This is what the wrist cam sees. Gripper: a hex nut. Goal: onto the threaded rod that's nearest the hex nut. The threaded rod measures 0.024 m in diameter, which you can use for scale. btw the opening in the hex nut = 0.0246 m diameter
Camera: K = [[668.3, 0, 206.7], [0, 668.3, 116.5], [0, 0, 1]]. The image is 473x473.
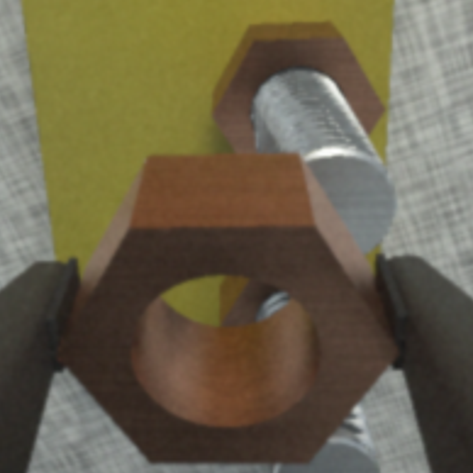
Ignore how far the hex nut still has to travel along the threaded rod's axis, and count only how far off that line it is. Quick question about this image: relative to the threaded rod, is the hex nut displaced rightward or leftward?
It's displaced leftward.
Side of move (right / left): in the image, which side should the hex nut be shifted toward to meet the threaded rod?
Right
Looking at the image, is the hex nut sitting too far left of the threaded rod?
Yes
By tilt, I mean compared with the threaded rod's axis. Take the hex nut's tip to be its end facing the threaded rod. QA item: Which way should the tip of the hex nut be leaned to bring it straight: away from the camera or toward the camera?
The tip should be leaned 3° away from the camera.
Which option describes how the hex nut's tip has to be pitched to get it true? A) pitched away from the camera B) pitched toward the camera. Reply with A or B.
A
